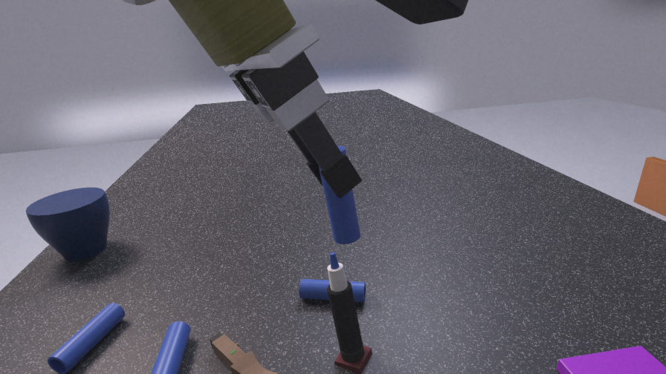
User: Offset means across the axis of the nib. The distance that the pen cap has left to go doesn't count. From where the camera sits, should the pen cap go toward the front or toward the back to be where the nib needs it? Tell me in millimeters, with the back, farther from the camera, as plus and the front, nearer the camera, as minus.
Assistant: +4 mm
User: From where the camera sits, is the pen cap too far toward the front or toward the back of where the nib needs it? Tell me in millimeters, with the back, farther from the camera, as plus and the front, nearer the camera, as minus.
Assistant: -4 mm
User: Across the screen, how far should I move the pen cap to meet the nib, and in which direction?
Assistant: 11 mm to the left
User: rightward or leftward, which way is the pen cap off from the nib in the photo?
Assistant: rightward
